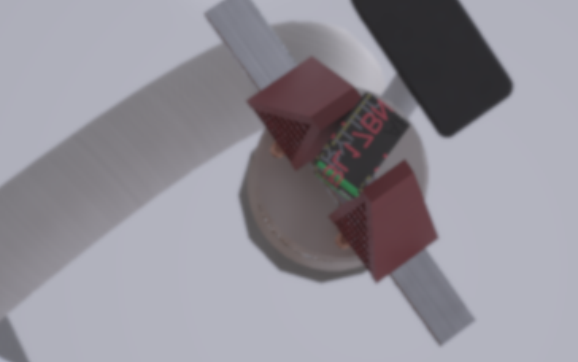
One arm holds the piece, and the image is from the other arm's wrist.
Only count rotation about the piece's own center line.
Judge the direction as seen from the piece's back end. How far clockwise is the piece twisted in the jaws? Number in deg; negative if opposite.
18
